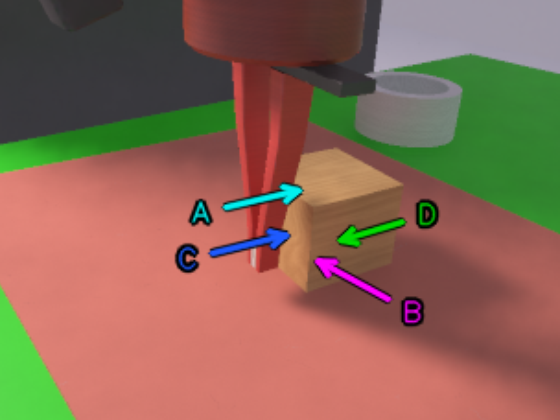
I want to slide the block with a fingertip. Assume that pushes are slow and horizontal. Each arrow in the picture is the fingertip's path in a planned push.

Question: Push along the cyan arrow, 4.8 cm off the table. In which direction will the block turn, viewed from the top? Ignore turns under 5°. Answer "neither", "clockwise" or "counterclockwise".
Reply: neither
